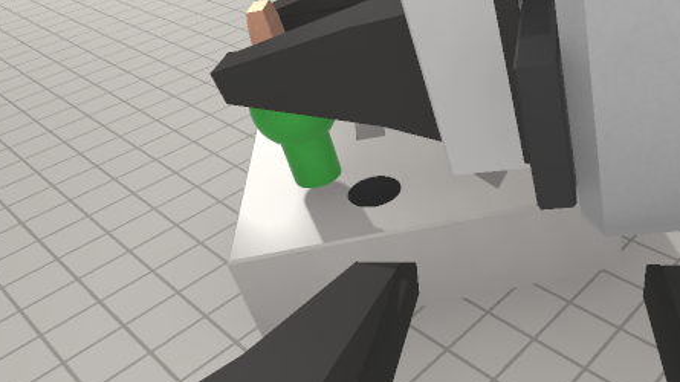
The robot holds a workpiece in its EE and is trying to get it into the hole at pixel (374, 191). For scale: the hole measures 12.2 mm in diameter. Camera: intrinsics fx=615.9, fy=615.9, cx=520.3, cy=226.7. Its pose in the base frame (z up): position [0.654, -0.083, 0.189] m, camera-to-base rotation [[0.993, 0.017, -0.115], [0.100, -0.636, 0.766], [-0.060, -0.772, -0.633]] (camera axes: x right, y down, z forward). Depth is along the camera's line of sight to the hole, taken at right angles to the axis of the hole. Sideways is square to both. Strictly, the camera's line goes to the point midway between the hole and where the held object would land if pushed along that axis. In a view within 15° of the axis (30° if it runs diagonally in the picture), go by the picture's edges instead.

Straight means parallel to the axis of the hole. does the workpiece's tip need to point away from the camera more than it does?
yes
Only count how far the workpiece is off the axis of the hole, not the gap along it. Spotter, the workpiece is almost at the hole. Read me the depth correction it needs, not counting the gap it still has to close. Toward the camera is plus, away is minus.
+8 mm
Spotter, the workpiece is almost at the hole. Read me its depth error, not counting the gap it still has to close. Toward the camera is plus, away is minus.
-8 mm
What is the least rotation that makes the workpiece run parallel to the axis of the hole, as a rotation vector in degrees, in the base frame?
[5, 4, 0]
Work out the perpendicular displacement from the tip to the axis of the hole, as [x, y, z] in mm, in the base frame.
[13.3, -2.0, 0.0]
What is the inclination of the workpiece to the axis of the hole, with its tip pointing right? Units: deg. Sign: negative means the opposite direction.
2
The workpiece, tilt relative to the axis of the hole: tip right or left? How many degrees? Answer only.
Right, 2°
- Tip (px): (319, 176)
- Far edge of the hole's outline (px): (369, 177)
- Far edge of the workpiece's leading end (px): (317, 167)
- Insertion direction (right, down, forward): [0.06, 0.77, 0.63]
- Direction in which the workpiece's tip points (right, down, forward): [0.13, 0.82, 0.56]
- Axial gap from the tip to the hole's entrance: 2 mm
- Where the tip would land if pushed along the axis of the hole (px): (322, 185)
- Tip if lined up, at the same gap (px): (372, 182)
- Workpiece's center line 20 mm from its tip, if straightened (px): (293, 98)
